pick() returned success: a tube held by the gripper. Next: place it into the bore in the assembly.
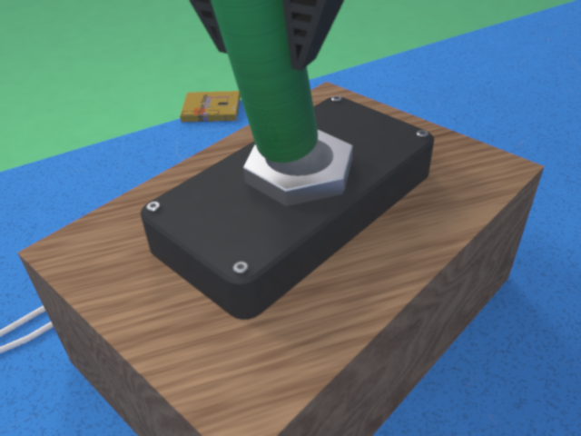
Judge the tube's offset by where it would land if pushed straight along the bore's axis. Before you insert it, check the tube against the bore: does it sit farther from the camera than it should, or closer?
Closer
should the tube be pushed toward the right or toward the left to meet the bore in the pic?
toward the right
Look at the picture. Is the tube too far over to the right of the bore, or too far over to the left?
left
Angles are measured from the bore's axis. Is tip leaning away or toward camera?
away
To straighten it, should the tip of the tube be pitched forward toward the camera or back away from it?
The tip should be pitched forward toward the camera.
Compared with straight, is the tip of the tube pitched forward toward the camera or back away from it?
The tip is pitched back away from the camera.
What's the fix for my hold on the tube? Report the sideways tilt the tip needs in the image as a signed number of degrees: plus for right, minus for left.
-7°
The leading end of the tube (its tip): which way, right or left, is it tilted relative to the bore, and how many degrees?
Right, 7°
